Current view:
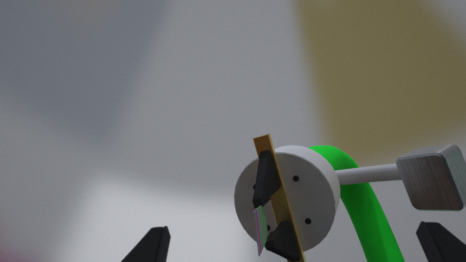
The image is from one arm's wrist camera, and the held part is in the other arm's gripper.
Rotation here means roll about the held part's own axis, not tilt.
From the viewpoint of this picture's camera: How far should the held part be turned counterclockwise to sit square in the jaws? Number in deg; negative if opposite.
7.9
